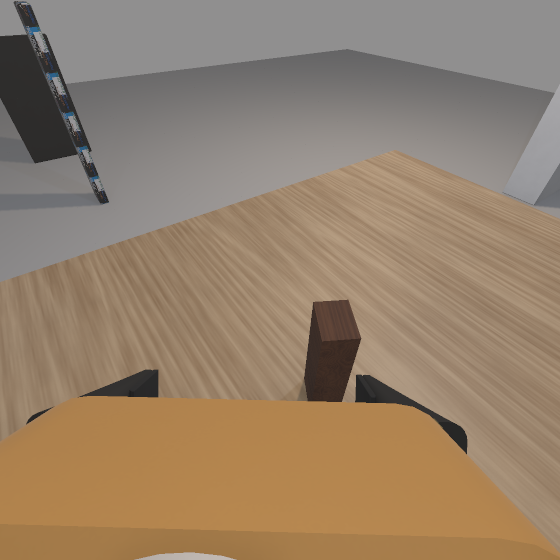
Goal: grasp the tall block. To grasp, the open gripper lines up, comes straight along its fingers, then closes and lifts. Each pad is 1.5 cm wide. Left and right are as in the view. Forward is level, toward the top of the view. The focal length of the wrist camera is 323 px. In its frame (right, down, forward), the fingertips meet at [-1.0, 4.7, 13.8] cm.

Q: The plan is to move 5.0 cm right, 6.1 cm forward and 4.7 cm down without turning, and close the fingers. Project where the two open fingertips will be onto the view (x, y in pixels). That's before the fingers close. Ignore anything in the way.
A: [276, 337] and [403, 340]

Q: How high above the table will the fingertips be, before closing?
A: 9.9 cm

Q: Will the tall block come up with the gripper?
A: Yes
